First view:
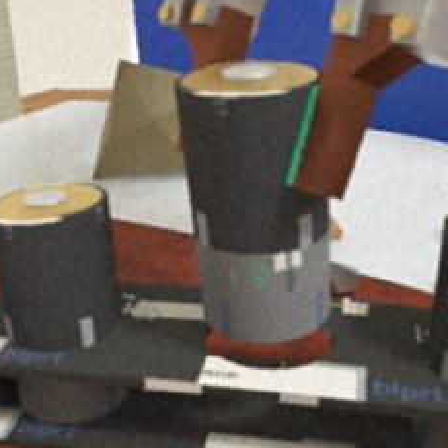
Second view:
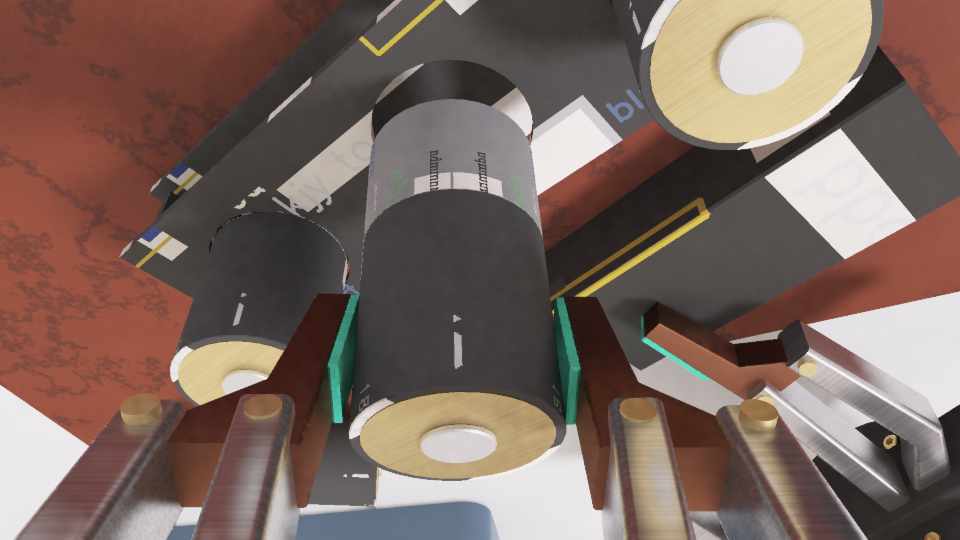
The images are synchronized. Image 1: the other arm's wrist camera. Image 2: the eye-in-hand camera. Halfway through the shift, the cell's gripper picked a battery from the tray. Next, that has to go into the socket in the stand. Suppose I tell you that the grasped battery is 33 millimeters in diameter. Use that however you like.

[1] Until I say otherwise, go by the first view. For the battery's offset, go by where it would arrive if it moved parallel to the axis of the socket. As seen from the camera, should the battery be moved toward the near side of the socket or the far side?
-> far
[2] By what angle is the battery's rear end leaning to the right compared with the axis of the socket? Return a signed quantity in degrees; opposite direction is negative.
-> -3
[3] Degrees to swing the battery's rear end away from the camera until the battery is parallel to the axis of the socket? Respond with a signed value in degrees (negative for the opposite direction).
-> +5
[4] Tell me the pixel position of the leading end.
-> (266, 308)
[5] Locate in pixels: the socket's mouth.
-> (269, 336)
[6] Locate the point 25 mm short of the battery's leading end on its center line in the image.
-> (260, 220)
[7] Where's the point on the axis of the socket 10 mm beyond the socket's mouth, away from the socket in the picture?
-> (269, 302)
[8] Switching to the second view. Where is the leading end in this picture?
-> (451, 162)
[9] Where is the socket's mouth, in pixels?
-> (452, 132)
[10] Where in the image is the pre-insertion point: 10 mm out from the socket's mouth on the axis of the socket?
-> (451, 162)
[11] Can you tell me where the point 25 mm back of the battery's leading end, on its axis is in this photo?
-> (453, 257)
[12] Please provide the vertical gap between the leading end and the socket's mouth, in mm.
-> 9
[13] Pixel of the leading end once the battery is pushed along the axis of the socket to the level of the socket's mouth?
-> (452, 137)
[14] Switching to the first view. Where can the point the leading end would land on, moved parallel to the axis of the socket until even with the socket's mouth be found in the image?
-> (265, 337)
